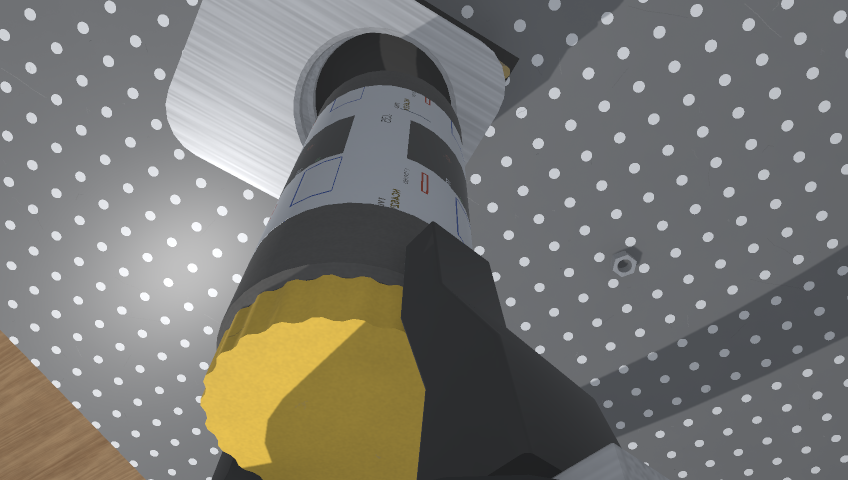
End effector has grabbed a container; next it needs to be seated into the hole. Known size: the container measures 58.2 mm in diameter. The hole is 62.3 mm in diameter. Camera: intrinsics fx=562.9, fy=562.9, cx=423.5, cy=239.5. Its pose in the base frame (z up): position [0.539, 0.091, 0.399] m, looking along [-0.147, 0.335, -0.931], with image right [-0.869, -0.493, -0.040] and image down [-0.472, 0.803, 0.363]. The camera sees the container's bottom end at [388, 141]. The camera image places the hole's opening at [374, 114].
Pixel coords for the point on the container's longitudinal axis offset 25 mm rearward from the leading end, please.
[384, 170]
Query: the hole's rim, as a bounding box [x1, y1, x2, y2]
[298, 33, 451, 188]
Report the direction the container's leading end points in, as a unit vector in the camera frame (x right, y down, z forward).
[0.02, -0.56, 0.83]
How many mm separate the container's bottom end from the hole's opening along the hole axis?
Hard to tell when looking along the axis: roughly 2 to 27 mm. A side view would settle it.
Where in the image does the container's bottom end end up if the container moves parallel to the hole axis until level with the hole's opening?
[390, 138]
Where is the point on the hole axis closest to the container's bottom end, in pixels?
[372, 117]
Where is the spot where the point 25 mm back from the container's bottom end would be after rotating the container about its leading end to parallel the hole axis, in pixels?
[382, 155]
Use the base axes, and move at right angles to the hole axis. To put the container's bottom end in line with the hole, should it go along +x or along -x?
+x
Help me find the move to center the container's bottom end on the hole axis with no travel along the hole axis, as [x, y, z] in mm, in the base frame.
[10.1, -5.2, 0.0]
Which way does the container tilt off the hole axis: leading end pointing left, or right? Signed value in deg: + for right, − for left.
-1
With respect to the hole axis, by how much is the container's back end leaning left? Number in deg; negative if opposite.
-1
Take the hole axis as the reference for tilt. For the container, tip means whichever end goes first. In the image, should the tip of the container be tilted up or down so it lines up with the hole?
down
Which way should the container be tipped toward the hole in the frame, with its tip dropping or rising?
dropping
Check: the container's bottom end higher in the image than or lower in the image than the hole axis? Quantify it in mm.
9.5 mm lower
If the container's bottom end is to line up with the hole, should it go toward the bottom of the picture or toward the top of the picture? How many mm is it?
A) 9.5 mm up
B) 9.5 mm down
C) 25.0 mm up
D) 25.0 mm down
A
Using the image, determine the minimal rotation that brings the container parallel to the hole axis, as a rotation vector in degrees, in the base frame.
[10, 7, 0]
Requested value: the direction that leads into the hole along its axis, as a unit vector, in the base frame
[0.00, 0.00, -1.00]
